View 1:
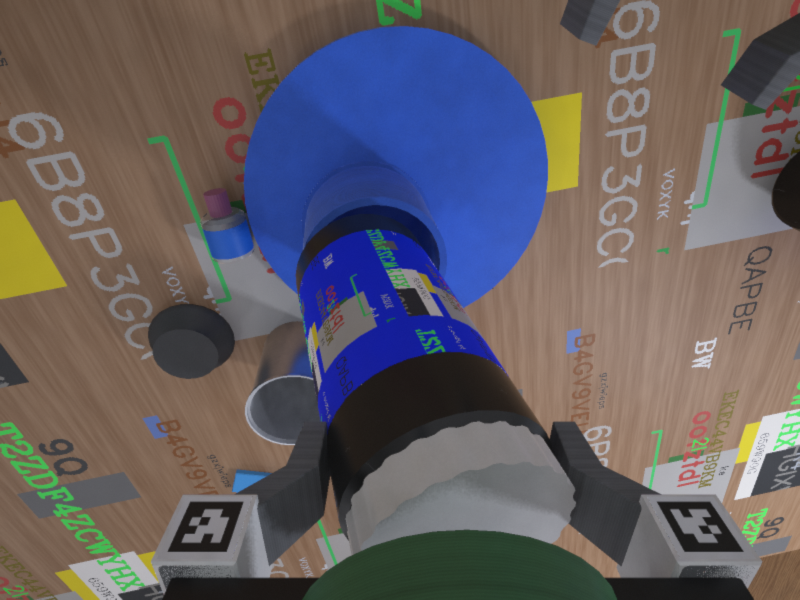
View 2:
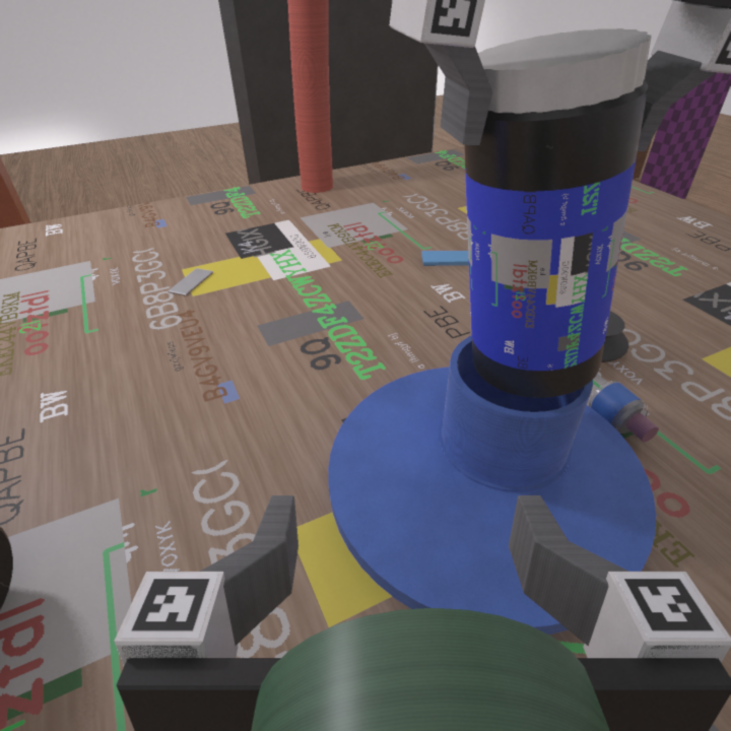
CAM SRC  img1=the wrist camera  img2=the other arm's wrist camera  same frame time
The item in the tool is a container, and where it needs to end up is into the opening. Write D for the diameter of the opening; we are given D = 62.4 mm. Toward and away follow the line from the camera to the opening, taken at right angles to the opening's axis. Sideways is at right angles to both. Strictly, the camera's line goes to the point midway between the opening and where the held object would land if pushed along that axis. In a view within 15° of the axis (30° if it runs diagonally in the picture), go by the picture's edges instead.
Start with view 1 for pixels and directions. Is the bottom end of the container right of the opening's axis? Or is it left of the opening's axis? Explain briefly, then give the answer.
Leading end at [361, 272], opening at [375, 267]
Gap along the axis ≈ 4.3 mm
Pushed straight in, it lands at [360, 268]
Its miss has a component of 15.0 px left
Scale that way ≈ 2.11 px/mm
Offset = 15.0 / 2.11 = 7.1 mm
Final answer: Left
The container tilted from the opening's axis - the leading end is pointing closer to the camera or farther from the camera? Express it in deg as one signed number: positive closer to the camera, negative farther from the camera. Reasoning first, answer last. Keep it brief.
If it were straight, the container would be seen about 28° from end-on
It's seen about 32° from end-on
Its tail end leans 32 - 28 = 4° farther from the camera, so its leading end points closer to the camera
Final answer: 4
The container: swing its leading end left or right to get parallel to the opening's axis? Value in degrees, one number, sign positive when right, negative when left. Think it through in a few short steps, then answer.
Leading end at [361, 272]
50 mm back along its center line: [387, 336]
If it were straight, that would be at [369, 333]
The difference has a component of 17.2 px right
At about 2.63 px/mm, that's 17.2 / 2.63 = 6.5 mm
Its tail end leans asin(6.5 / 50) = 7° that way, so its leading end points left
Final answer: 7
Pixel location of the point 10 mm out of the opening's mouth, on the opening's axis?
[377, 277]
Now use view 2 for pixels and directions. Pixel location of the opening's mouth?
[519, 368]
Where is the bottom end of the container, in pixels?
[534, 359]
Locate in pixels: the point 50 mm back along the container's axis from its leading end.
[539, 270]
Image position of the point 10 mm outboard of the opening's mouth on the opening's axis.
[523, 352]
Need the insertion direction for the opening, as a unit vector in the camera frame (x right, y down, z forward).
[0.02, 0.77, 0.64]
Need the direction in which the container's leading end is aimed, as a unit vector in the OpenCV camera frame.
[0.16, 0.76, 0.63]
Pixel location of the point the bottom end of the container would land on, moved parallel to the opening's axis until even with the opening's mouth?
[532, 365]
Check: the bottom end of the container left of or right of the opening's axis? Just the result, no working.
Right
